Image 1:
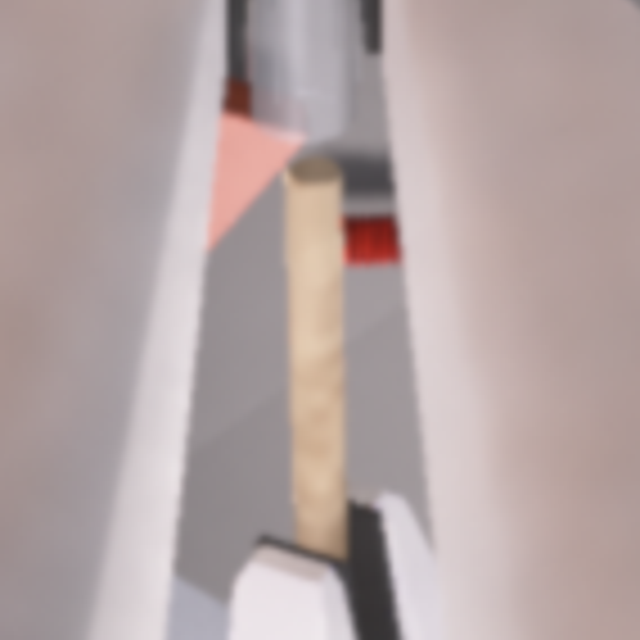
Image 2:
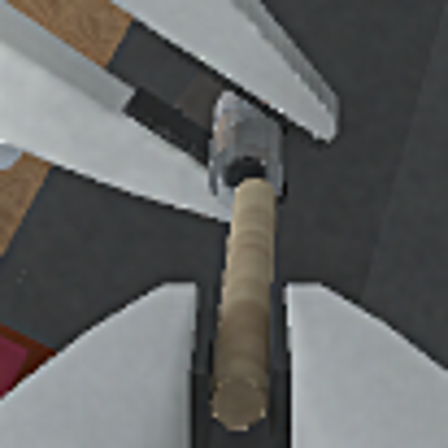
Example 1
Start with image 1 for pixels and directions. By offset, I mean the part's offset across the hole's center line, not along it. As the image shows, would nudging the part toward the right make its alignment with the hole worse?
Yes
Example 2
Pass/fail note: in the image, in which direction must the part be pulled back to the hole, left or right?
Left
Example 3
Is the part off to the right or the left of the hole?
It's off to the right.
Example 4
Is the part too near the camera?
No
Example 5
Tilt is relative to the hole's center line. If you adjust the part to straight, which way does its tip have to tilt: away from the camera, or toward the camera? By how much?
Toward the camera, 2 degrees
